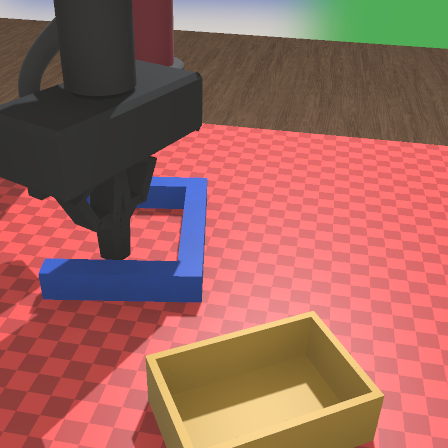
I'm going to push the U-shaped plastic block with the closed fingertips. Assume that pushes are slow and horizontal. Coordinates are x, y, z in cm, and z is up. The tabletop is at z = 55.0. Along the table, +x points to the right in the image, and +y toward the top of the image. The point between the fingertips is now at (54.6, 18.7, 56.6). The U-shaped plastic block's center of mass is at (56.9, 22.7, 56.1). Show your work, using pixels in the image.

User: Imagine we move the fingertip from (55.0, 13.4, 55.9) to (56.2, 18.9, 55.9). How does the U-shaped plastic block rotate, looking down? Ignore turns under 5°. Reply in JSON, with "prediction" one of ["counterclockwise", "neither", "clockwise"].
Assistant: Center of mass: (155, 231)
Path: (109, 315) to (139, 263)
Looking along the push, its line passes 0.2 cm right of the center of mass.
That leaves almost no lever to turn it.
Answer: {"prediction": "neither"}
